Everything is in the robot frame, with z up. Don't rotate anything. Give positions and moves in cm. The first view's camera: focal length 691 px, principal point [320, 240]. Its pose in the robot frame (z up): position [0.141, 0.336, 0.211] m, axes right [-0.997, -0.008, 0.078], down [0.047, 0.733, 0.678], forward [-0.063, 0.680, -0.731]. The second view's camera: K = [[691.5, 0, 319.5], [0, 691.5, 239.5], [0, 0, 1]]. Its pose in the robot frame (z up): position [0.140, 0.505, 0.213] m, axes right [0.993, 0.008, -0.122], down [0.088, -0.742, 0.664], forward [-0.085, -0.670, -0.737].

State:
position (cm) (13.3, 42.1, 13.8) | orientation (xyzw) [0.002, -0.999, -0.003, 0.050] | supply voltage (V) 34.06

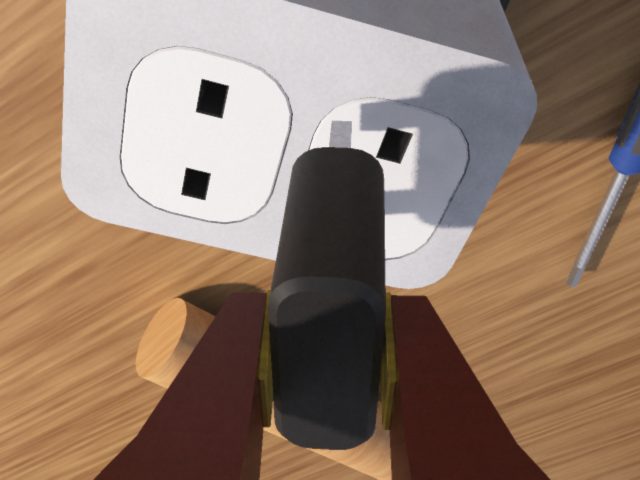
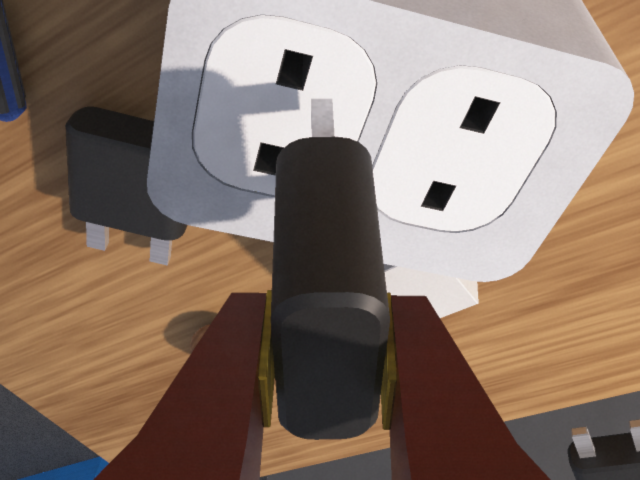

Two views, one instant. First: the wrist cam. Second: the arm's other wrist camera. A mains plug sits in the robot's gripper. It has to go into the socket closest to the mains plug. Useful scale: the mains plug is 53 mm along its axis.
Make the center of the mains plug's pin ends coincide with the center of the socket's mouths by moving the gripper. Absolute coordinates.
(12.4, 42.7, 13.4)
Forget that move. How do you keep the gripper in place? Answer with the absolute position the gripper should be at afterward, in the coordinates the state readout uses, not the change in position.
(13.3, 42.1, 13.8)
